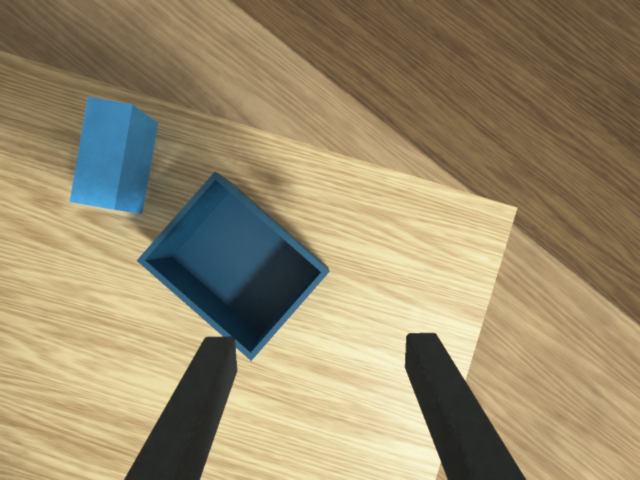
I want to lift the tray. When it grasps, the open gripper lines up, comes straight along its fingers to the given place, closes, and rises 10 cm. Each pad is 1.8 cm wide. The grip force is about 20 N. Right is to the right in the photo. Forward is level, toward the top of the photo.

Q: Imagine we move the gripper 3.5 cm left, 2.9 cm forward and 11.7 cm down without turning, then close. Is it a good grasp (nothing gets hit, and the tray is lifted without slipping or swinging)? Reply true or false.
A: false
